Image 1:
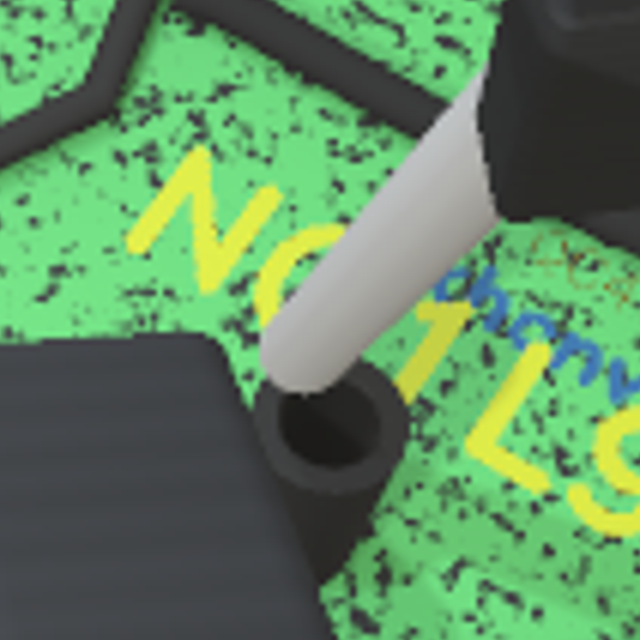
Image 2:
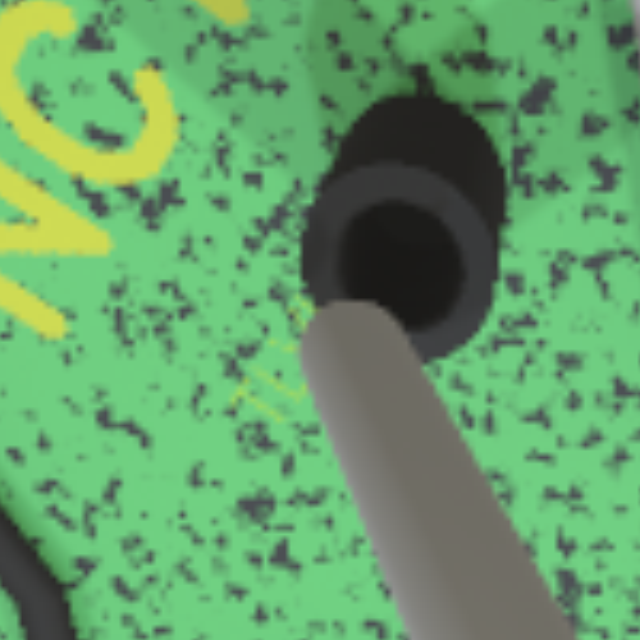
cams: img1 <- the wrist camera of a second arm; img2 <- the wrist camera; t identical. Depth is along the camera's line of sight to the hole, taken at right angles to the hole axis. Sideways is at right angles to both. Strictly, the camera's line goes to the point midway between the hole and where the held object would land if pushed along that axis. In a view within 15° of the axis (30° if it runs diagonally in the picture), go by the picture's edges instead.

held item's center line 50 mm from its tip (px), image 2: (463, 582)

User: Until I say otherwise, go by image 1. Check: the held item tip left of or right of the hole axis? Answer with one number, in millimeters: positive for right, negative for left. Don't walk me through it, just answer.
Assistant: -5.5

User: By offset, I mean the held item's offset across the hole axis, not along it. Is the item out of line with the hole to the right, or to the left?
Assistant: left
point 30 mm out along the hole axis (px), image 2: (369, 376)
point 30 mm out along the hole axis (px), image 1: (389, 291)

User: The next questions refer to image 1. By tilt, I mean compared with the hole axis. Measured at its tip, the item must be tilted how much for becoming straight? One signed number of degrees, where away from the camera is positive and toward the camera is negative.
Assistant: -12°
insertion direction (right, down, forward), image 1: [0.02, 0.38, 0.93]
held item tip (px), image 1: (302, 351)
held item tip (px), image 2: (354, 355)

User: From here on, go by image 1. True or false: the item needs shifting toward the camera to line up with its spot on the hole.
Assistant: True

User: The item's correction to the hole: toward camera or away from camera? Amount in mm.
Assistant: Toward camera, 1.0 mm.
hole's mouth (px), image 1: (330, 420)
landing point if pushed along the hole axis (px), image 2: (365, 319)
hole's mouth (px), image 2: (399, 267)
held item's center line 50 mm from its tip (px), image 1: (425, 219)
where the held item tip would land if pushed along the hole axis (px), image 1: (285, 393)
